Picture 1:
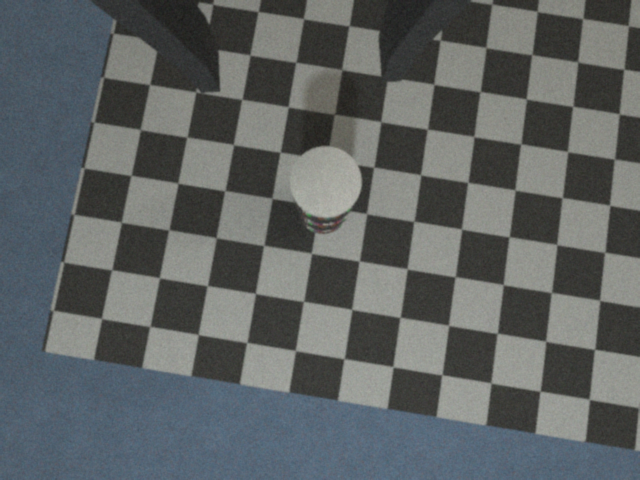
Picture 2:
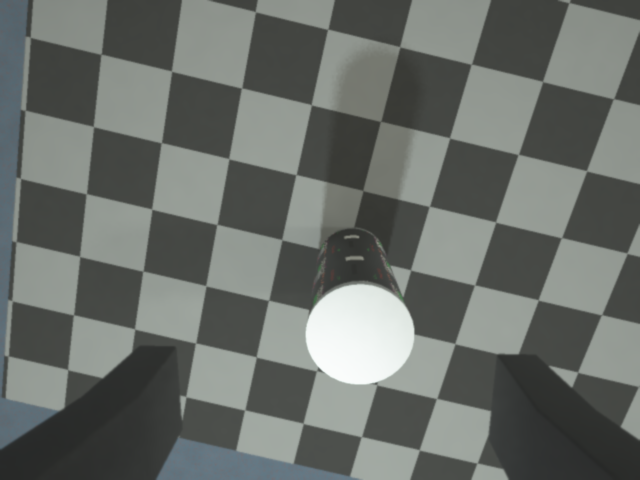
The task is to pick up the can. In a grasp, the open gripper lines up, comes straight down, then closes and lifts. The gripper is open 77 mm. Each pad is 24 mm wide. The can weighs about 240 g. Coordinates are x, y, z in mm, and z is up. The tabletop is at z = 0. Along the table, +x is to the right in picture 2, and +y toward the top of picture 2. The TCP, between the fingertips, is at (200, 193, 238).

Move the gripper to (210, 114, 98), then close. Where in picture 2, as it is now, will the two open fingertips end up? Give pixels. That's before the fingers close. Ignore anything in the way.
(287, 377) and (417, 380)

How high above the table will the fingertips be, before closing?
98 mm

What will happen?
The fingers miss it, and close on air.

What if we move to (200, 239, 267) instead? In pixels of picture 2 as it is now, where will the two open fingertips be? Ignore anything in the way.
(96, 235) and (582, 242)

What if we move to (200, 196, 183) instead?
(230, 299) and (441, 303)
